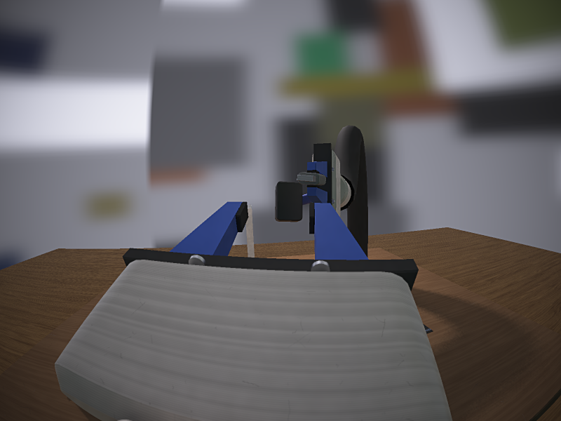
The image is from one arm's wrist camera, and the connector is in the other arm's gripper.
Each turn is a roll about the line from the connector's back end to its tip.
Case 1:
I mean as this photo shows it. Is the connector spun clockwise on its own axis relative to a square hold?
yes
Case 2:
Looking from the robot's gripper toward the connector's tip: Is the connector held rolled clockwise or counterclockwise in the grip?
counterclockwise
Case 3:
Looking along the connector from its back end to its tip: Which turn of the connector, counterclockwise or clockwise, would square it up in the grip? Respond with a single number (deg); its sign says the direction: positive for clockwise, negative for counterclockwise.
6
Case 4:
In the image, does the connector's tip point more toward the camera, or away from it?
toward
